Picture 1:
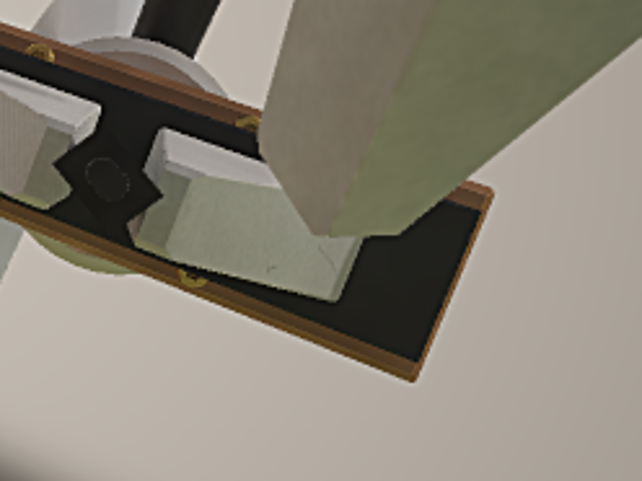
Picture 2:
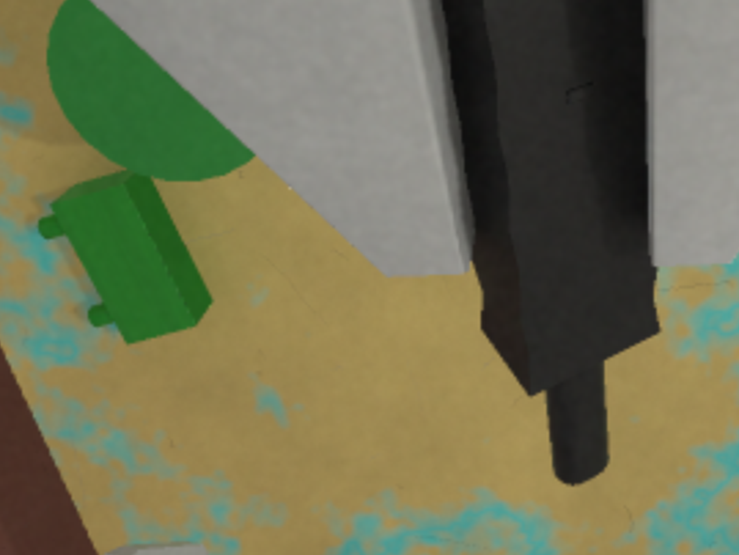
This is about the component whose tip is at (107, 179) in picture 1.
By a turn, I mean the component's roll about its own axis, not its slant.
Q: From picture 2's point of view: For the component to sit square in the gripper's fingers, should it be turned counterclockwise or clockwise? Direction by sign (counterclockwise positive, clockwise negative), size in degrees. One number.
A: -31

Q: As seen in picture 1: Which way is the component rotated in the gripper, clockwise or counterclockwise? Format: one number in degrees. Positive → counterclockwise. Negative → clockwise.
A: -31

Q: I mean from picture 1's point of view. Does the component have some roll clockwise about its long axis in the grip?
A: yes

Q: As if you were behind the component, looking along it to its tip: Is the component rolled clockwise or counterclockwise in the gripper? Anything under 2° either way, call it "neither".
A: counterclockwise
